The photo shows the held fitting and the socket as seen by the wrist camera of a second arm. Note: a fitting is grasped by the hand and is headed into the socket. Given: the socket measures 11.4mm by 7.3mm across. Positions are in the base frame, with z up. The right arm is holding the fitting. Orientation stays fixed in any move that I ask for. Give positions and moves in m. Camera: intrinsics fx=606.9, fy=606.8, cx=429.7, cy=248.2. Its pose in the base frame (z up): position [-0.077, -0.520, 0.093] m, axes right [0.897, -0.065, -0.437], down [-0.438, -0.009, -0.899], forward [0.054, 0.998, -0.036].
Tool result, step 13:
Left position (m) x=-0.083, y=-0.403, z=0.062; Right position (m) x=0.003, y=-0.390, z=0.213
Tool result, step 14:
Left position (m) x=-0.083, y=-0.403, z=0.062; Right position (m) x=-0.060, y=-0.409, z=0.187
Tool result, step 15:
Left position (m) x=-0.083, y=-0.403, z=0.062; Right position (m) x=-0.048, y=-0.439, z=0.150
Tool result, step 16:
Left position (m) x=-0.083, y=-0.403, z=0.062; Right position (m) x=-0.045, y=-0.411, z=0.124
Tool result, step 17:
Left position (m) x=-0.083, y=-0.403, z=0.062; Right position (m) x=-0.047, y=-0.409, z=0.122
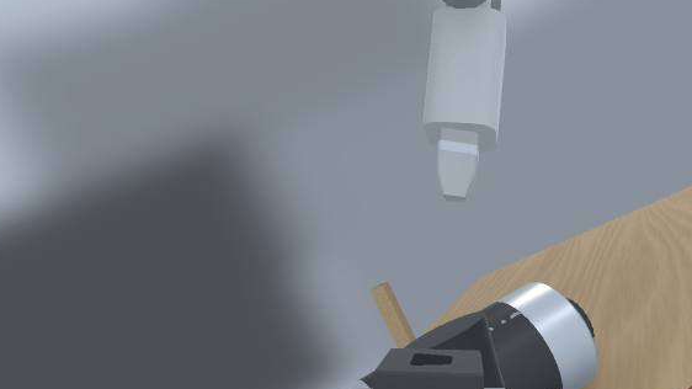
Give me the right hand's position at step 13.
x=0.003, y=-0.390, z=0.213
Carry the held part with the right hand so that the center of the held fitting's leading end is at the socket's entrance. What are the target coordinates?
x=-0.063, y=-0.407, z=0.098
